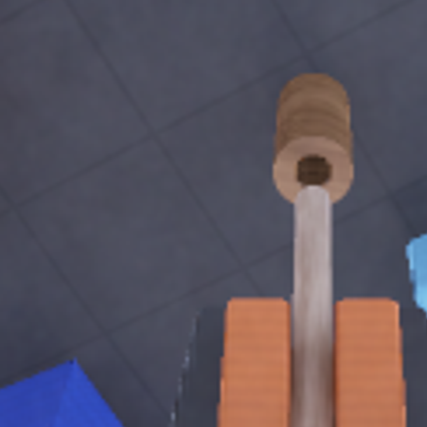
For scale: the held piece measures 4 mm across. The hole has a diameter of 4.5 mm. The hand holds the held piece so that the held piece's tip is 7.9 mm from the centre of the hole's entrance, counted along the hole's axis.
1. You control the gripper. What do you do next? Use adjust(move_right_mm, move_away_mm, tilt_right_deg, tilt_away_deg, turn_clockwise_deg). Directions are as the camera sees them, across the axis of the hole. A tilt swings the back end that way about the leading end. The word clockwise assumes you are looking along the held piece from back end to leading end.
adjust(0.0, 0.0, 0, 0, 0)
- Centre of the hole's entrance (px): (313, 172)
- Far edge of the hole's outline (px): (313, 188)
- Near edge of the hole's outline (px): (313, 155)
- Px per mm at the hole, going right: 8.1
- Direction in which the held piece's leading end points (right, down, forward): [-0.01, -0.31, 0.95]
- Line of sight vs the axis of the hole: 26°
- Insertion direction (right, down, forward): [-0.01, -0.31, 0.95]
